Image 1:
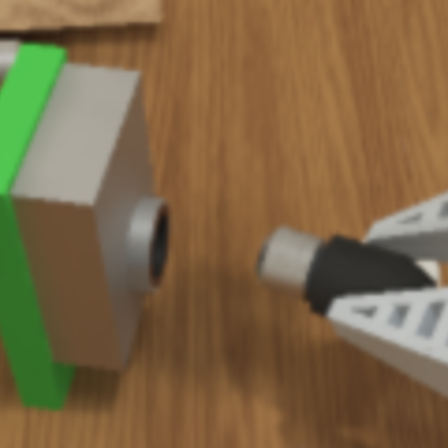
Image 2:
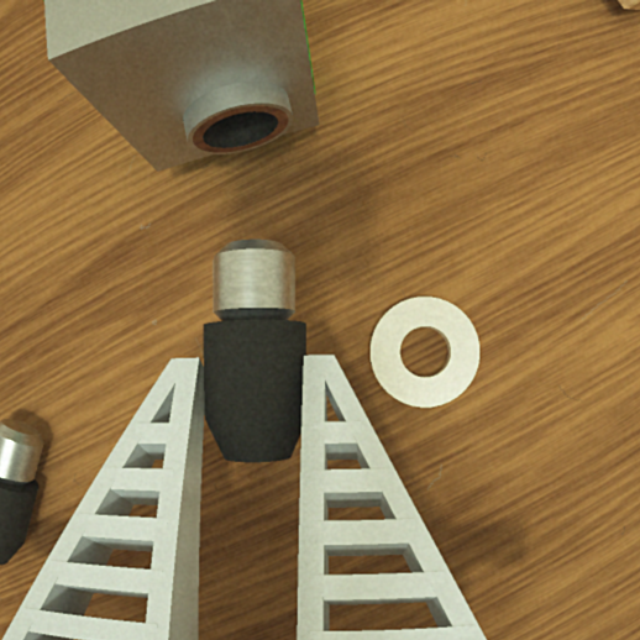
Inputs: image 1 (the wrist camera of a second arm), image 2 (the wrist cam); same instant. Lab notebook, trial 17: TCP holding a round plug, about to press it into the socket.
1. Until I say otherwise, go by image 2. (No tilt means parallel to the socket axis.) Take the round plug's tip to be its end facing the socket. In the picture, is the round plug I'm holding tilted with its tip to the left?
No
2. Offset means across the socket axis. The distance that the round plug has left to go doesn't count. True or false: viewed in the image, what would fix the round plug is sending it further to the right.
True
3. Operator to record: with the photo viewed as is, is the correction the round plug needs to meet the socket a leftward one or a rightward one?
Rightward
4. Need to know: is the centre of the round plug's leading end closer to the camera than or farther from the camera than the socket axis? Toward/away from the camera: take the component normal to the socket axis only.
closer
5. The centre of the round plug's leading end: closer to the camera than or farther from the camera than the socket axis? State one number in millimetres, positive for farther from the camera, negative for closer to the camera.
-3.7
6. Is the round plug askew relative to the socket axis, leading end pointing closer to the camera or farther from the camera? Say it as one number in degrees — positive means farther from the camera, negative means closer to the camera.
-1
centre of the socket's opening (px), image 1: [160, 246]
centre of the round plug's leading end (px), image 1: [265, 254]
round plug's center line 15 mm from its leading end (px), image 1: [329, 275]
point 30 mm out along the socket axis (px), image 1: [293, 262]
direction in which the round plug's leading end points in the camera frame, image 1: [-0.92, -0.30, 0.23]
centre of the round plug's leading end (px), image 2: [254, 245]
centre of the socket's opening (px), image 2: [240, 130]
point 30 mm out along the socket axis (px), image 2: [276, 276]
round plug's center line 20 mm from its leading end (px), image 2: [255, 358]
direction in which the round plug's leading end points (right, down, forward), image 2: [-0.02, -1.00, 0.06]
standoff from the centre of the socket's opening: 24.2 mm
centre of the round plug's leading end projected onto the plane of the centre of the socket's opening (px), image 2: [225, 125]
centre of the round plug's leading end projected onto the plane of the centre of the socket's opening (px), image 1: [156, 241]
